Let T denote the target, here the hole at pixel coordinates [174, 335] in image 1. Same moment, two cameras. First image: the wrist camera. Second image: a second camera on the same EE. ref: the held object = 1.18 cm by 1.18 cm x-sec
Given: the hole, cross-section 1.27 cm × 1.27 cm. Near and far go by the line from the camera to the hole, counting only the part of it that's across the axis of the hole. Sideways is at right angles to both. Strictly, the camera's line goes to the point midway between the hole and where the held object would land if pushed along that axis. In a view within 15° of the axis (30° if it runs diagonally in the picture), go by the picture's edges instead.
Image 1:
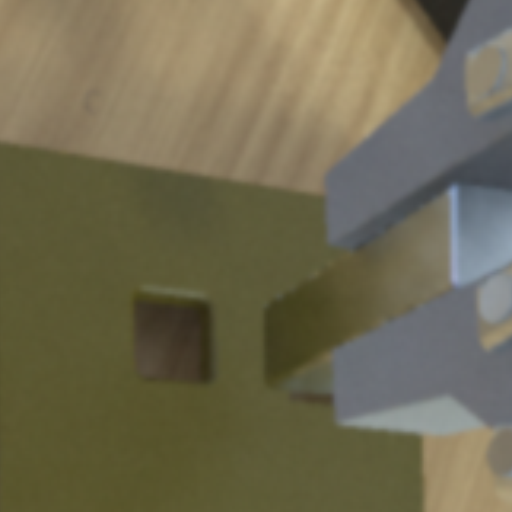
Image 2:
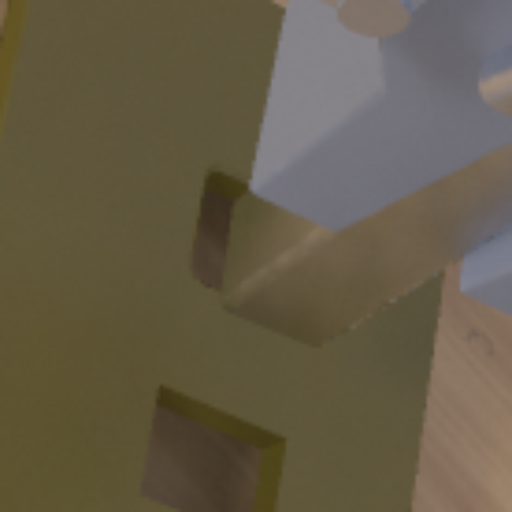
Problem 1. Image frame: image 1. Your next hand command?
Swing the held object's tail end 3° away from the viewer, pivoting on its tip. Shift the held object 11.3 mm toward the top of the picture and 6.7 mm toward the viewer. Then slide it straight in.
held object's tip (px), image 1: (300, 349)
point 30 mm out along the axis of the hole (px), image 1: (285, 254)
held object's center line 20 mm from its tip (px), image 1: (384, 304)
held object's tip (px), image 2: (277, 275)
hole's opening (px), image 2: (252, 242)
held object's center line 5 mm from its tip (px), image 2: (309, 252)
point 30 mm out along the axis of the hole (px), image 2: (456, 113)
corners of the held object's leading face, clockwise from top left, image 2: (232, 196), (336, 242), (323, 353), (216, 310)
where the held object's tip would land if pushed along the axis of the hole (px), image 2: (190, 327)
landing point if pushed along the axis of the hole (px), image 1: (247, 381)
